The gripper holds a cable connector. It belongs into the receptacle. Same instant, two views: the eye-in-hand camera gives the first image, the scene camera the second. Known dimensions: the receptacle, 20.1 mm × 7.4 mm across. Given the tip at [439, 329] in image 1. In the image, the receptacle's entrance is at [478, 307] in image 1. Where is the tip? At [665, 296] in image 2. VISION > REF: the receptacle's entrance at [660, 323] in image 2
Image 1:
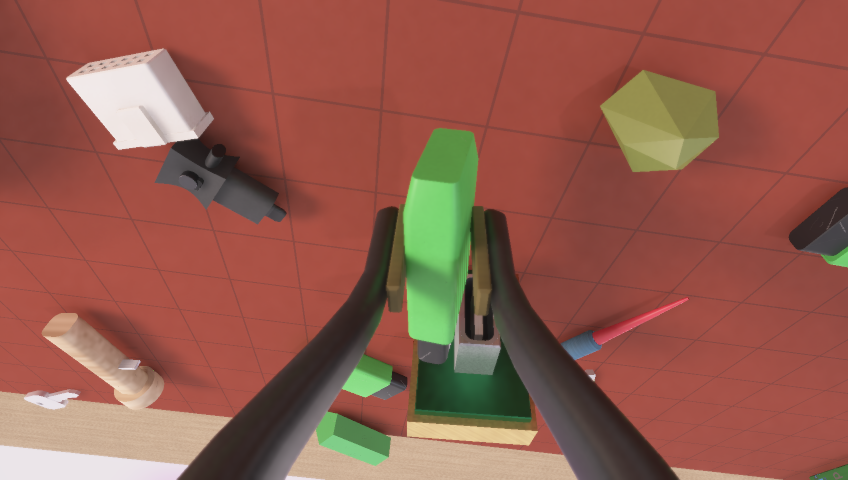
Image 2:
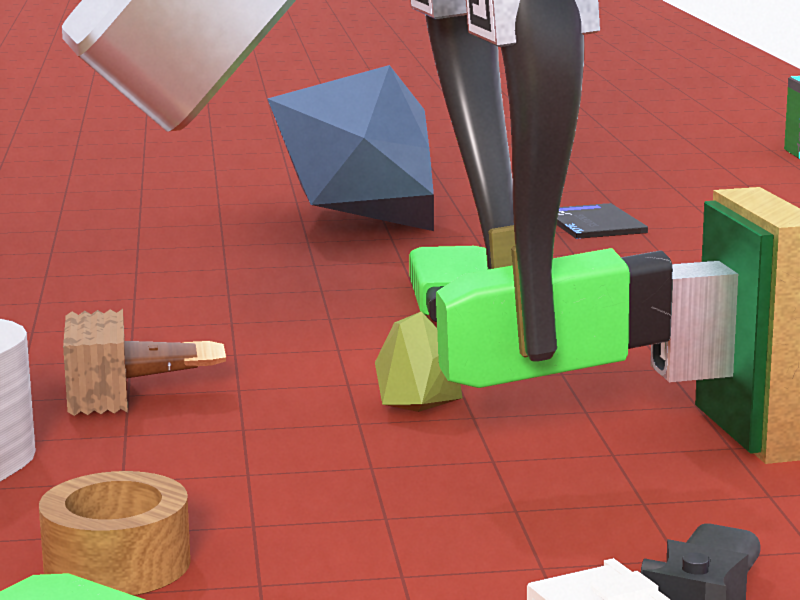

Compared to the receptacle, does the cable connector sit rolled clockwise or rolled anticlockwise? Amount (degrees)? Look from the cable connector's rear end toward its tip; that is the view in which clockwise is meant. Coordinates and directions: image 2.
clockwise, 10°
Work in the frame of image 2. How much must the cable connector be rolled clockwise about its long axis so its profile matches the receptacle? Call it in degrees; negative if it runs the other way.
-10
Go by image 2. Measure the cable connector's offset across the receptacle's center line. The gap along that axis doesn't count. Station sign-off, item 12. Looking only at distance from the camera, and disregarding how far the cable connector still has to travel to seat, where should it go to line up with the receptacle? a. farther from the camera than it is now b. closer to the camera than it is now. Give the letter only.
a
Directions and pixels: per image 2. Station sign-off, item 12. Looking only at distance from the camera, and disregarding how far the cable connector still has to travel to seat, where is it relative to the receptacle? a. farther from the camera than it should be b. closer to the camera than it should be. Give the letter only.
b
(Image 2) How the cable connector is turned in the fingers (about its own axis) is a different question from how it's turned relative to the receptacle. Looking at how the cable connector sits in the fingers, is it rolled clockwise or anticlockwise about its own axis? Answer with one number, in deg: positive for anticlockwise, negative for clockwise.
-11
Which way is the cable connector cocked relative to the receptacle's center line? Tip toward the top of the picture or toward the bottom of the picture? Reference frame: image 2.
up
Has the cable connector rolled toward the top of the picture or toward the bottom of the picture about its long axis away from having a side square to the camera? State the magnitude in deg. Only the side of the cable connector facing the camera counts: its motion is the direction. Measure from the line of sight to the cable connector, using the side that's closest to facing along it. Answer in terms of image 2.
down, 30°
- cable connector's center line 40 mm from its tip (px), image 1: [443, 193]
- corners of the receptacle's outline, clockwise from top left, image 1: [464, 276], [490, 278], [494, 341], [464, 339]
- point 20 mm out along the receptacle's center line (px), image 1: [488, 257]
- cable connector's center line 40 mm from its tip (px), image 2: [481, 329]
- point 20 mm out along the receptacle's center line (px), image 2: [571, 331]
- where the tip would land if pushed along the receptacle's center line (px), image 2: [680, 294]
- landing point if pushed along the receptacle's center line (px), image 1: [438, 336]
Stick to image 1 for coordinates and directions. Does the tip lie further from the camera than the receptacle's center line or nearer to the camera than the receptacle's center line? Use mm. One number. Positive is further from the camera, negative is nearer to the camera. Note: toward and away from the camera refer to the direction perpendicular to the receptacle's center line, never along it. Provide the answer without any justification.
-11
